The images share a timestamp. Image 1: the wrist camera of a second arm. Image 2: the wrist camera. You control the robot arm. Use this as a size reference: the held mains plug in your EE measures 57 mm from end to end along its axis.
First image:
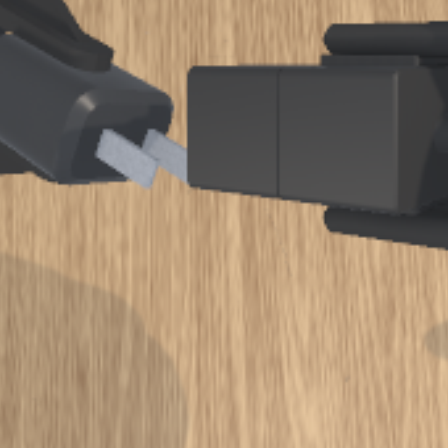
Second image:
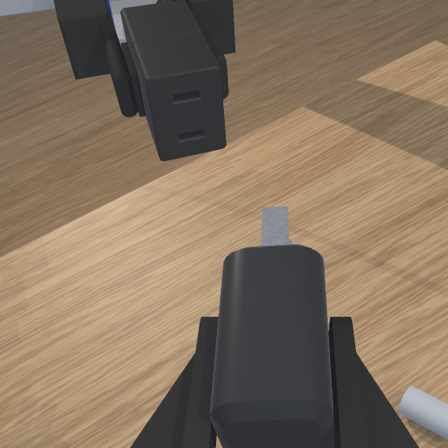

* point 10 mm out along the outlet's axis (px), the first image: [201, 118]
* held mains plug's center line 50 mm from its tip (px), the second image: [276, 411]
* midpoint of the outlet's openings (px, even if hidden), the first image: [243, 121]
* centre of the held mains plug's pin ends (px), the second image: [277, 224]

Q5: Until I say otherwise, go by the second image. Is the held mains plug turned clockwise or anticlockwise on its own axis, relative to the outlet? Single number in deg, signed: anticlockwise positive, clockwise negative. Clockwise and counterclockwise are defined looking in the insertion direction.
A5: 6
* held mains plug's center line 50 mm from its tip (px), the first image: [39, 87]

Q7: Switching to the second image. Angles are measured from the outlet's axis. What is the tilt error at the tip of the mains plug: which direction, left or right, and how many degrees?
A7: Right, 19°

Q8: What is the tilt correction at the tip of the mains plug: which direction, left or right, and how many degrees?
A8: Left, 19°

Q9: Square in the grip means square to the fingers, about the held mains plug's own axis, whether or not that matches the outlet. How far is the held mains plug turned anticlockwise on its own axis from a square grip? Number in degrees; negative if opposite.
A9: 6
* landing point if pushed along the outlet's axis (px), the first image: [295, 187]

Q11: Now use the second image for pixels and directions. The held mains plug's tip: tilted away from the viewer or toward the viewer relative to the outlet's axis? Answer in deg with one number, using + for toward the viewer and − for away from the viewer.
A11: -5

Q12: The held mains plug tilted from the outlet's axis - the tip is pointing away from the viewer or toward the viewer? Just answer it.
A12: away
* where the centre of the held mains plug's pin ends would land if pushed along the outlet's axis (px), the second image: [241, 149]
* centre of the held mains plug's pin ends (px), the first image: [176, 173]
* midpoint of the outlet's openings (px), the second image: [189, 117]

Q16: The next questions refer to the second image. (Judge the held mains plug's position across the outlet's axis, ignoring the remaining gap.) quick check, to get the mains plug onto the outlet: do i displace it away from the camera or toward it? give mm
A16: toward the camera, 17.9 mm

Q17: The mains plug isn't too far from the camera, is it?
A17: Yes, it is.
